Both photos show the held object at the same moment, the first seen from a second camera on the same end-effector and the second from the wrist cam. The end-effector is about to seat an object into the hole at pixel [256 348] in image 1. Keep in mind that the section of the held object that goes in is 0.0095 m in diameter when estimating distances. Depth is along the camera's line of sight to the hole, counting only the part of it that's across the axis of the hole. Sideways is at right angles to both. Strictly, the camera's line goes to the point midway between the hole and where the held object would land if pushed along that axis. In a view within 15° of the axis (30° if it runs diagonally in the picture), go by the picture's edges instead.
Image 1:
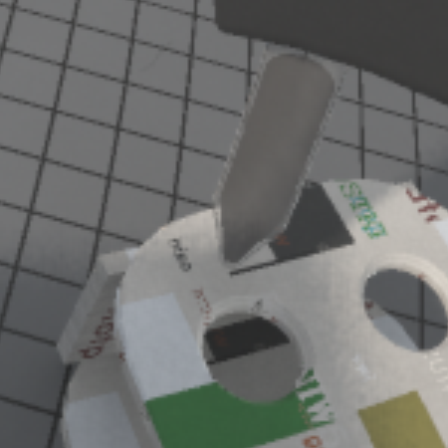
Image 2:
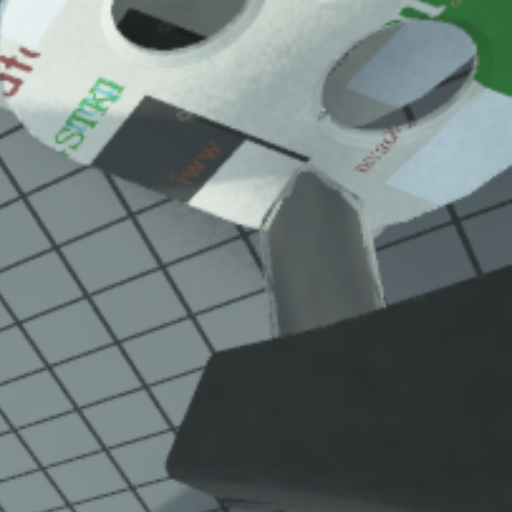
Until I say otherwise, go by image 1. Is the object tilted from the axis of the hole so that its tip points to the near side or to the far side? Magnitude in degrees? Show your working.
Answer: Tip at [229, 261]
20 mm back along its center line: [279, 134]
If it were straight, that would be at [289, 148]
The difference has a component of 8.2 px to the far side
At about 6.15 px/mm, that's 8.2 / 6.15 = 1.3 mm
Its rear end leans asin(1.3 / 20) = 4° that way, so its tip points to the near side
Answer: 4° to the near side

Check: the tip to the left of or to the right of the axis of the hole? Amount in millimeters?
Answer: 8.5 mm left

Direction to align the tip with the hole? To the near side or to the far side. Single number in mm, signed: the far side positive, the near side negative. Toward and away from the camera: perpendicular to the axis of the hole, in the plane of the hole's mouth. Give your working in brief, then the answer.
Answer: Image 1: tip at [229, 261], hole at [256, 348]
Image 2: tip at [305, 173], hole at [399, 84]
Let g be the gap along the axis, d the offset away from image 1's camera, and s the offset to the right in image 1
s ≈ -8.5 mm
In image 1 it looks 6.5 mm out along the axis: 0.65 g + 0.76 d + 0.03 s = 6.5
In image 2 it looks 4.8 mm out along the axis: 0.54 g - 0.31 d - 0.78 s = 4.8
Solving: g = 1.1 mm, d = 7.9 mm
Answer: -7.9

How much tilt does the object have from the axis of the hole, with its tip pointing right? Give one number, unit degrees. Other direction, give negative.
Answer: 5

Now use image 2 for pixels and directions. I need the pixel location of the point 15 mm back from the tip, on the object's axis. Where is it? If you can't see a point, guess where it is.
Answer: [318, 262]

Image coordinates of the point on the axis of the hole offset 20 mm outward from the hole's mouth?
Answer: [449, 187]

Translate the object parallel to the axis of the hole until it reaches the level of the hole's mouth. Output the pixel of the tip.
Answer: [303, 167]

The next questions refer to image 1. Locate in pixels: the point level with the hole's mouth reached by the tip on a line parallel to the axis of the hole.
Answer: [225, 268]

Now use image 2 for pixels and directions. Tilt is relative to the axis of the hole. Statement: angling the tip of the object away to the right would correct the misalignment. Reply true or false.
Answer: false

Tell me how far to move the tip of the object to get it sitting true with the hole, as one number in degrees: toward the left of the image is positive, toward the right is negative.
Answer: 5°
